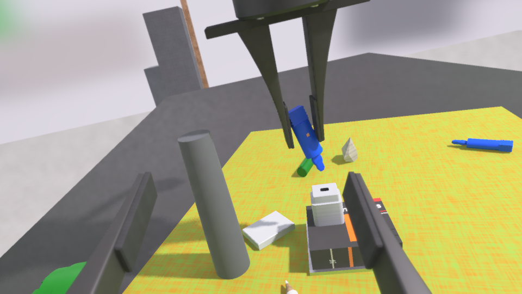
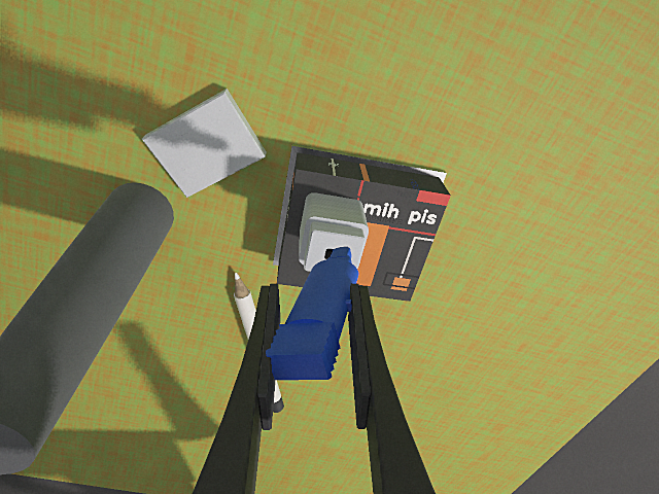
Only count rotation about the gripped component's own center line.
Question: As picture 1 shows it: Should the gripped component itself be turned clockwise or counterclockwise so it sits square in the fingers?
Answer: clockwise
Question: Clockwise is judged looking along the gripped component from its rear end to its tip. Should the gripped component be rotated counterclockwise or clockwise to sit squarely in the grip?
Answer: clockwise
